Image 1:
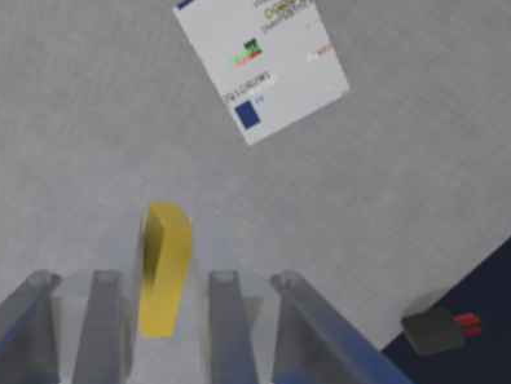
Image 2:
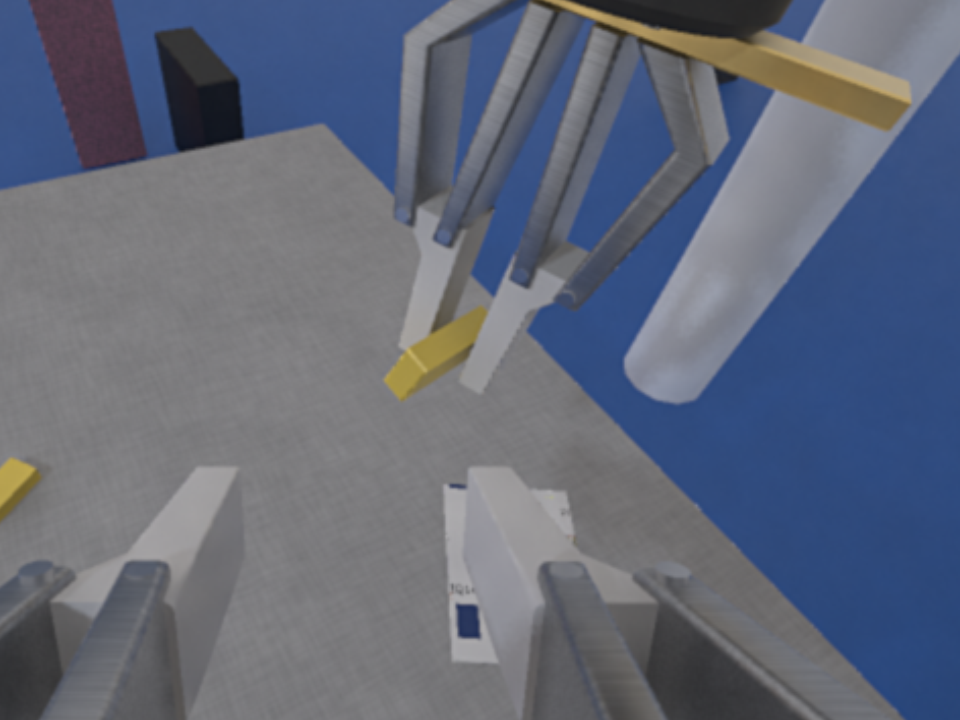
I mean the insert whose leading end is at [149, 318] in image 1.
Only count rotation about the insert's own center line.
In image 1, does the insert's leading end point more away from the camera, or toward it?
Away
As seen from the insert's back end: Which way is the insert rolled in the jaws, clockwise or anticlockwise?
Anticlockwise
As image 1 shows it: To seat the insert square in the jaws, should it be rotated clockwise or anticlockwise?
Clockwise
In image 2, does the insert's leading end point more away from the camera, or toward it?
Toward
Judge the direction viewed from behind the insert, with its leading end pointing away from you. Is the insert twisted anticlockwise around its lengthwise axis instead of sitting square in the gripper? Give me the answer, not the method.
Yes
